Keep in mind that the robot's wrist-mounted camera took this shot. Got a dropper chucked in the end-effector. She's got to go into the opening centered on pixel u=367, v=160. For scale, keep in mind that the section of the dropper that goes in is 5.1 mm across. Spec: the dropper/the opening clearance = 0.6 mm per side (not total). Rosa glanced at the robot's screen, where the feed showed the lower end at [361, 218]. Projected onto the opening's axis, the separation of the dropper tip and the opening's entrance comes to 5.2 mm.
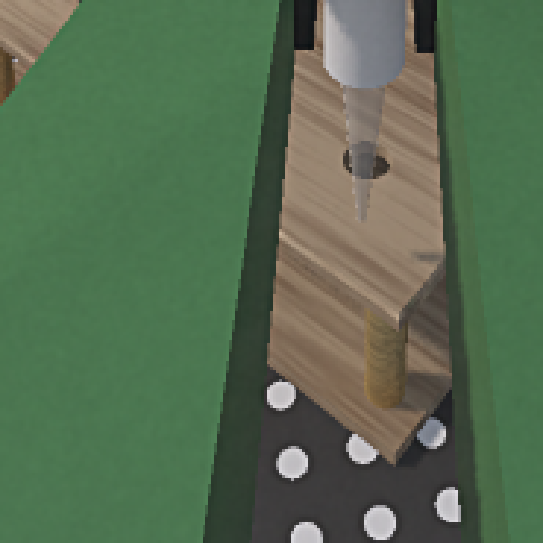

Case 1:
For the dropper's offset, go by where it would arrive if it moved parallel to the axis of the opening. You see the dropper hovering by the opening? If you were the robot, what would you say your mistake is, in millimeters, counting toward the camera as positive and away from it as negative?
+14 mm
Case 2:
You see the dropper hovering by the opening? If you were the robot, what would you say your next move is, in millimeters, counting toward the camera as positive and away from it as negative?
-14 mm
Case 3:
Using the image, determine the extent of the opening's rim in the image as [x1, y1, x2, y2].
[343, 141, 392, 179]
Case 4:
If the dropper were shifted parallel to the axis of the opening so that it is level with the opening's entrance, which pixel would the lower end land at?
[360, 252]
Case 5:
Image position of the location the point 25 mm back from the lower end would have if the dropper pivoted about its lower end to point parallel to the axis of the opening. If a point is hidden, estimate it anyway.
[364, 39]
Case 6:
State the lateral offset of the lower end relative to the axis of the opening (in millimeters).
14 mm
